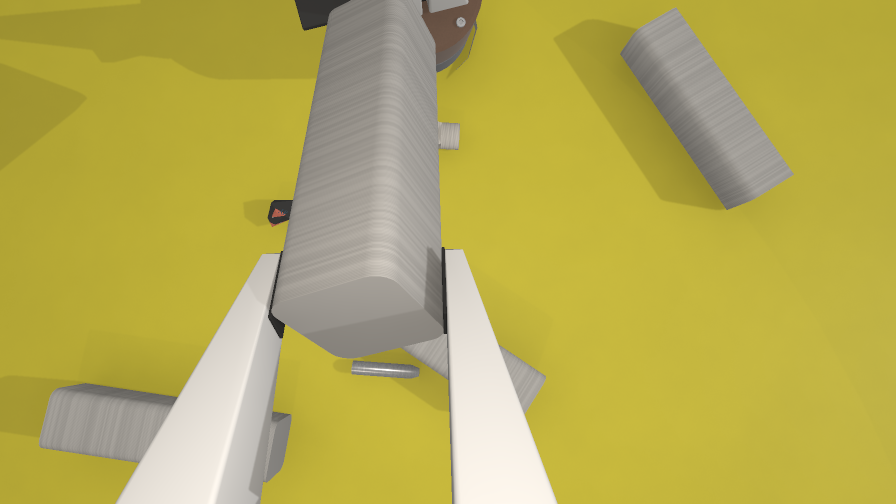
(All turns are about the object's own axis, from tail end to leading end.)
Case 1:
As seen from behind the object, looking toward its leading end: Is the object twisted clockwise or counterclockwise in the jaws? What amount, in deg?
25 deg counterclockwise

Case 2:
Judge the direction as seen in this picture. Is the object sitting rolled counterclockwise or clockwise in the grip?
counterclockwise

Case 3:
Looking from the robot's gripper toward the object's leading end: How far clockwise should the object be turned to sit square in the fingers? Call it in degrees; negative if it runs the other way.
25

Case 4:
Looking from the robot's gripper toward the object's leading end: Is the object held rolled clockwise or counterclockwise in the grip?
counterclockwise
